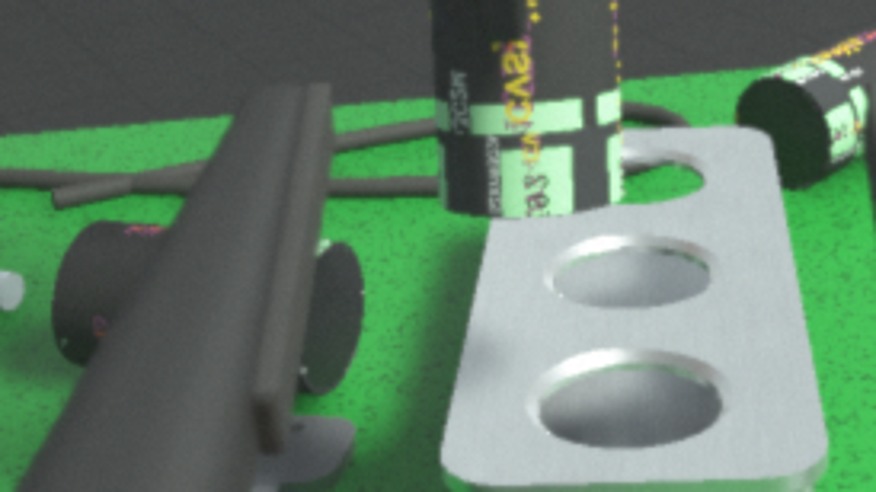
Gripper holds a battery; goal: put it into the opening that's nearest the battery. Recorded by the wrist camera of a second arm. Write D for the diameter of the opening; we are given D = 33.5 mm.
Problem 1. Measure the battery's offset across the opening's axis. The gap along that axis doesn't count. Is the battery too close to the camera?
No.
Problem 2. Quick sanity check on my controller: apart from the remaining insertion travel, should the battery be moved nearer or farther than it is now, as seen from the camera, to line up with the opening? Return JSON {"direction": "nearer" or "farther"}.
{"direction": "nearer"}
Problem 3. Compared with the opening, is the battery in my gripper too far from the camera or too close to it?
It's too far from the camera.
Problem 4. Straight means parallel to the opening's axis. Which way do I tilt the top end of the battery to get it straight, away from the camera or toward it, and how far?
Toward the camera, 11 degrees
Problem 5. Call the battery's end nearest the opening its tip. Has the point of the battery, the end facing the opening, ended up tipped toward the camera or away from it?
Toward the camera
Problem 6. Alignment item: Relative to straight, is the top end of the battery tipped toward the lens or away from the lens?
The top end is tipped 11° away from the lens.
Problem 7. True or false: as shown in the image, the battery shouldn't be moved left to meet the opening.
True
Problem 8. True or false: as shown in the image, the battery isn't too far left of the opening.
False
